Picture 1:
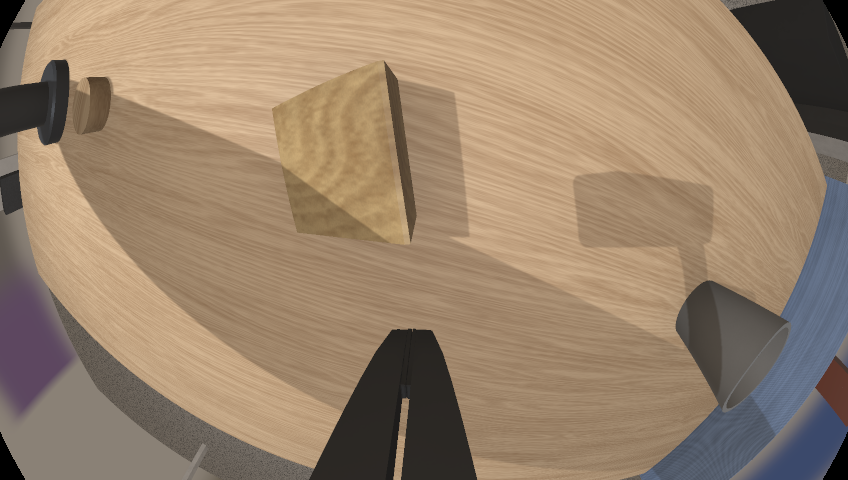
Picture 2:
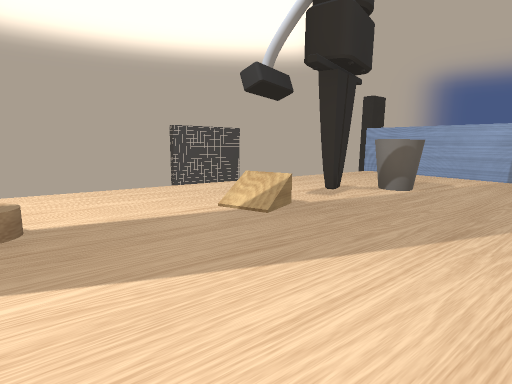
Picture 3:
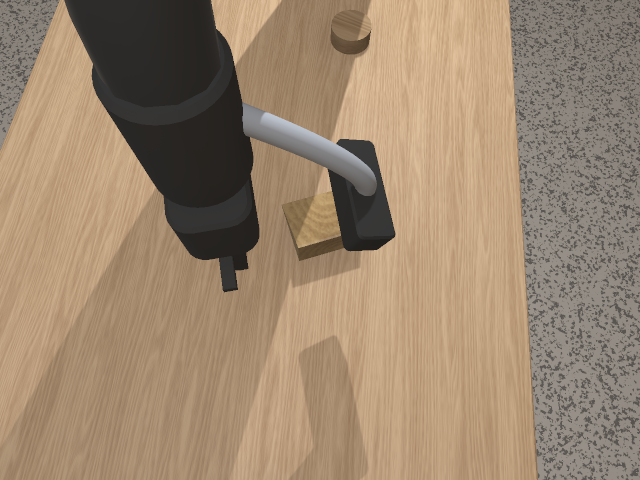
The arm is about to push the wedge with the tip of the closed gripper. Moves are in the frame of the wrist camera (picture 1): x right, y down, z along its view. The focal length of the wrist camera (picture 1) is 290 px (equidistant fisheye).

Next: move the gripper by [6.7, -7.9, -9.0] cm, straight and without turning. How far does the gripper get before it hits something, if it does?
All the way
